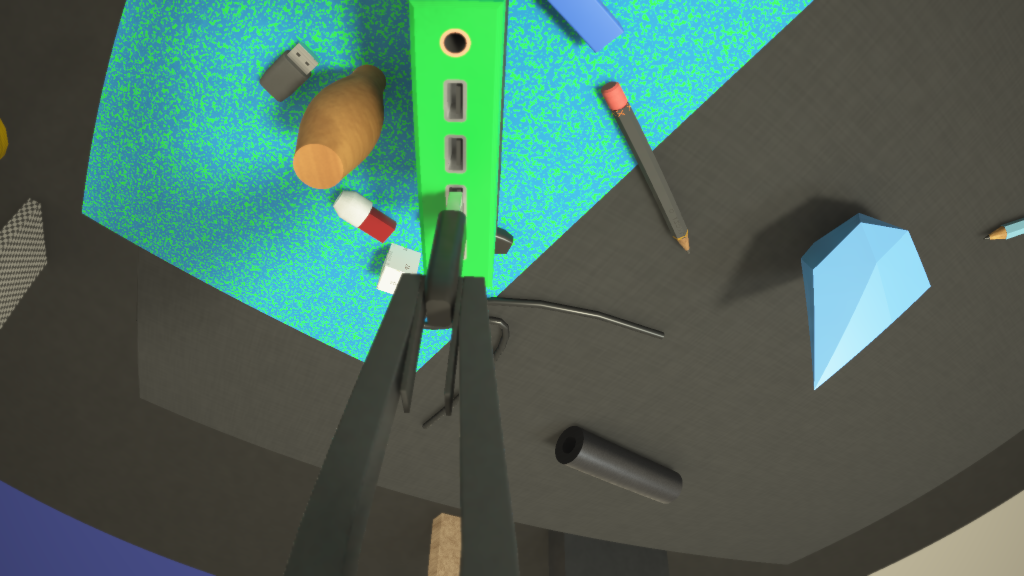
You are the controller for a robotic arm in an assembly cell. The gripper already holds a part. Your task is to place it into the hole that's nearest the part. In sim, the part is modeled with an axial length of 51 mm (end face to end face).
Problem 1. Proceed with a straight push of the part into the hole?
Yes. It's lined up and straight, so push it straight in.
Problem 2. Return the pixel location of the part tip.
(456, 205)
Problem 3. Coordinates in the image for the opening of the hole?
(456, 202)
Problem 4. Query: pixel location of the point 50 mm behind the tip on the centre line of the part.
(439, 309)
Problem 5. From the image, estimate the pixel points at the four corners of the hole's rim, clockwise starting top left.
(448, 187), (463, 187), (463, 216), (449, 216)
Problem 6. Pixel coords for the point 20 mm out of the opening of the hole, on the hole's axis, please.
(450, 237)
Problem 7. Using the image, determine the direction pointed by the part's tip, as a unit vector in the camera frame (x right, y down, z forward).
[0.02, -0.69, 0.72]
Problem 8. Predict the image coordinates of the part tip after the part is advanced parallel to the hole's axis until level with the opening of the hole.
(456, 202)
